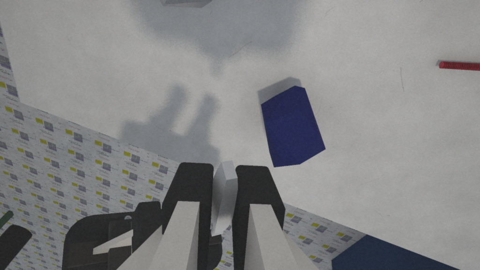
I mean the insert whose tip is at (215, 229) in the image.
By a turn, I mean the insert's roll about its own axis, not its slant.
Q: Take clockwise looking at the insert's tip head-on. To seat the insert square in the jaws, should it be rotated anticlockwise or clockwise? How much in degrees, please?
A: 16° anticlockwise
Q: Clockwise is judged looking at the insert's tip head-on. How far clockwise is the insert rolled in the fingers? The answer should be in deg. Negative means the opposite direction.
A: 16
